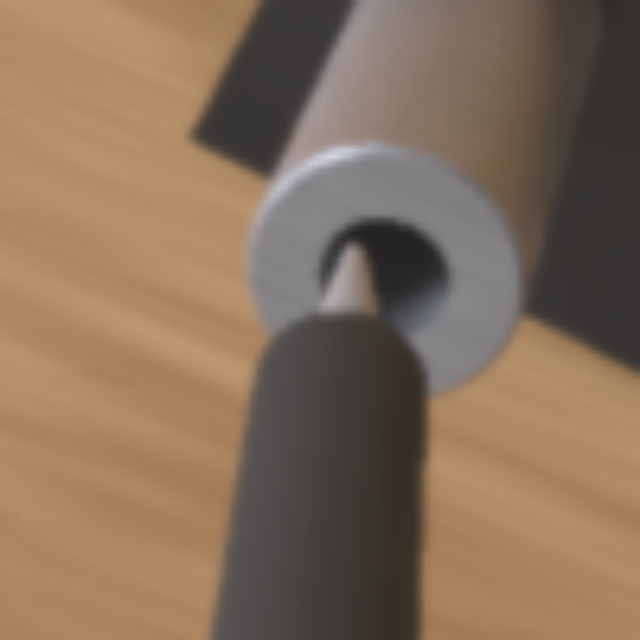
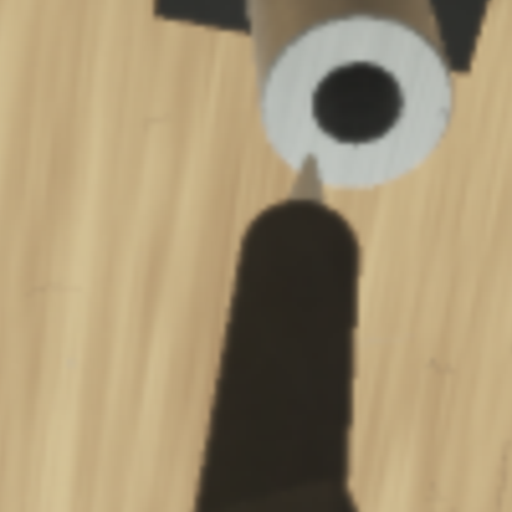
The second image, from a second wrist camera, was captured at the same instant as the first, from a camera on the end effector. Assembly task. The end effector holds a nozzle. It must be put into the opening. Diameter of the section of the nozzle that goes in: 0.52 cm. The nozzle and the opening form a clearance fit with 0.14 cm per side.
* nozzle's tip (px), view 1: (354, 255)
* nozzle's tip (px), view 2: (310, 160)
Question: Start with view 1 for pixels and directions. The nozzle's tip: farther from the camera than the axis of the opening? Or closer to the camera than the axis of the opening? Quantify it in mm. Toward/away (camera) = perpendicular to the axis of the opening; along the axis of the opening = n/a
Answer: 4 mm closer
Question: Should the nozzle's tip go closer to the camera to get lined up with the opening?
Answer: no
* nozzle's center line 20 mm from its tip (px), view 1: (340, 394)
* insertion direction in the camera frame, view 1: [0.14, -0.35, 0.93]
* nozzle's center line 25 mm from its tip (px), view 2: (296, 284)
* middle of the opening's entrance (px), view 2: (357, 103)
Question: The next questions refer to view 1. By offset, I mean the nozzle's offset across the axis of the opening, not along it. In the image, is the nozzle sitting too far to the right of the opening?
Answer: No
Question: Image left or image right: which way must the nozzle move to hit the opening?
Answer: Image right
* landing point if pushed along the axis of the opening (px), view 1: (375, 203)
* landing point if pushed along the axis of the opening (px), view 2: (305, 121)
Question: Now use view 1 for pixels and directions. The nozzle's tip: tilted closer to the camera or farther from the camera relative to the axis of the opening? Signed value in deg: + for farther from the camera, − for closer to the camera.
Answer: 7
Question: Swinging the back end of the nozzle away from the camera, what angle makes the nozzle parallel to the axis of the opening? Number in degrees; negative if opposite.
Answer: 7
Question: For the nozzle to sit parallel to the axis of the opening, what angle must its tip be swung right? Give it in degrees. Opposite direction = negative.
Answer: 6
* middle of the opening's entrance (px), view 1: (384, 278)
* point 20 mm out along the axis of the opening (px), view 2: (380, 216)
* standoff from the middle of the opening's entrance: 7 mm
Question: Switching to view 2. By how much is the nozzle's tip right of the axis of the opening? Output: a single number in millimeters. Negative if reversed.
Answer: -5
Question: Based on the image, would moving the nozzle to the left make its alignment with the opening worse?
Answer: Yes
